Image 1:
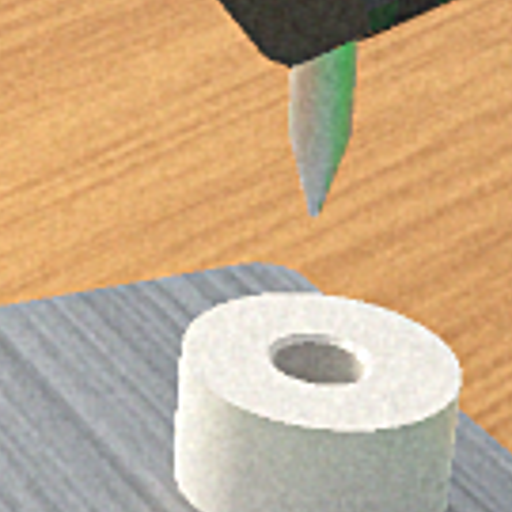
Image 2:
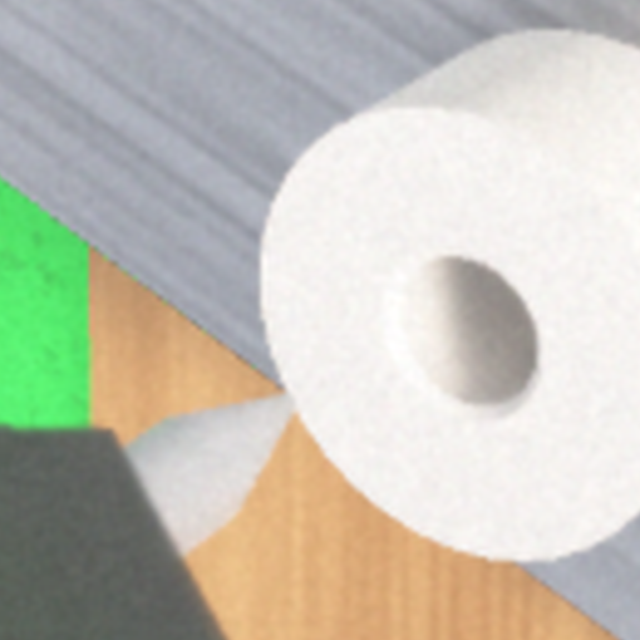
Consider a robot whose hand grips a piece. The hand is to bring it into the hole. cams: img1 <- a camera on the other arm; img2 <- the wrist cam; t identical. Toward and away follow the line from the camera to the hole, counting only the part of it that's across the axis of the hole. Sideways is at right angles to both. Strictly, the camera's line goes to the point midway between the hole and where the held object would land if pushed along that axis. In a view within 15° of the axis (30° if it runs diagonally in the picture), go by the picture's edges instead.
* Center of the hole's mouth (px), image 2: (461, 335)
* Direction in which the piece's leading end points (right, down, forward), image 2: [0.60, -0.27, 0.75]
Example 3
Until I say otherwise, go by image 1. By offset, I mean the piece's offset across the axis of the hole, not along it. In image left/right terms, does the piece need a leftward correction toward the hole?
No
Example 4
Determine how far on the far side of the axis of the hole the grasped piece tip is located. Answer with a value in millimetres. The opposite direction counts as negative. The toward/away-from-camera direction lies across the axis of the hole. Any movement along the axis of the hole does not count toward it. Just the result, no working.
-2.2
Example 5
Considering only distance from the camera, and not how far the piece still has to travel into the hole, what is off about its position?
It is too close to the camera
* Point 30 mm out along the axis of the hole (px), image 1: (350, 29)
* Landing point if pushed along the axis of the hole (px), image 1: (300, 369)
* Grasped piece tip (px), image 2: (289, 401)
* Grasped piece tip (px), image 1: (314, 215)
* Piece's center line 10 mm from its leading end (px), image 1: (321, 102)
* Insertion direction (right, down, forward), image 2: [0.62, -0.26, 0.74]
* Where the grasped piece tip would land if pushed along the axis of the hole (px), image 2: (462, 283)
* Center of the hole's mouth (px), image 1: (320, 358)
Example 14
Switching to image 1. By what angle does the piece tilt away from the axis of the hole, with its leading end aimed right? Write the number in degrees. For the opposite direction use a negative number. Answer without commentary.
1
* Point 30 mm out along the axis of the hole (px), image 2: (71, 610)
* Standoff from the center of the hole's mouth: 14.3 mm
